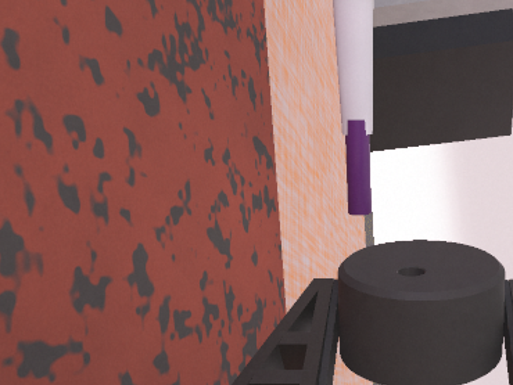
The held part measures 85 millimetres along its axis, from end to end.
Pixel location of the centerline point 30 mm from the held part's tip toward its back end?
(355, 63)
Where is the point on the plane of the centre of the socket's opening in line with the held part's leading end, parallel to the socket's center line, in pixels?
(360, 264)
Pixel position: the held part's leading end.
(360, 213)
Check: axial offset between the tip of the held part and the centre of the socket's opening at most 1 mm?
No
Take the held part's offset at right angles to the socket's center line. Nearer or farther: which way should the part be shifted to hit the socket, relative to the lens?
Nearer
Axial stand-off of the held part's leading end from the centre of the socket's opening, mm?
11 mm
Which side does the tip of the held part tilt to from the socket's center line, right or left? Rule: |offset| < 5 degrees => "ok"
ok
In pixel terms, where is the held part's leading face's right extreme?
(371, 212)
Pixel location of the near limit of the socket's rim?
(411, 275)
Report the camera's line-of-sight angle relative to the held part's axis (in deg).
79 degrees
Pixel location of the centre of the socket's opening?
(411, 270)
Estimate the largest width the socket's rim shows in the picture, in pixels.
27 px
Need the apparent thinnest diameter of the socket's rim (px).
9 px
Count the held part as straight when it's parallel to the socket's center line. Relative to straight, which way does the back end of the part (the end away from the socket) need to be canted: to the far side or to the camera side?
Camera side
